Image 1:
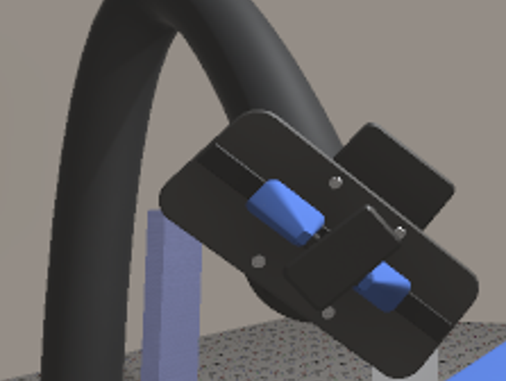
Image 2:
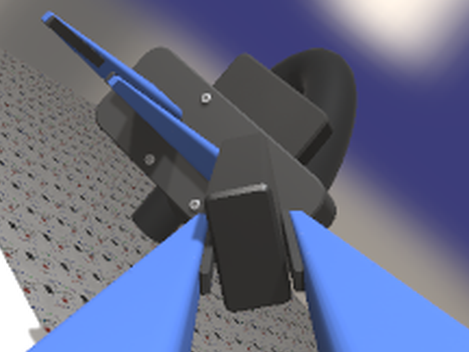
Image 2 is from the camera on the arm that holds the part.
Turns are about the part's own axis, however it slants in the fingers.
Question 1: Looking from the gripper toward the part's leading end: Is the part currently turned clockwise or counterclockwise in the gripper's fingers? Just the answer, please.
Counterclockwise
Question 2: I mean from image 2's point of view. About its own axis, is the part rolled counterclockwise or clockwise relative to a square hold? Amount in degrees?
Counterclockwise, 9°
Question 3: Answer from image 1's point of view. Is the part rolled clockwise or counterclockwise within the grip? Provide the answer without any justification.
Clockwise
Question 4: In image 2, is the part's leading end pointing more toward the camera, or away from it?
Away
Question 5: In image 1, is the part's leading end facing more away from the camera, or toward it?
Toward
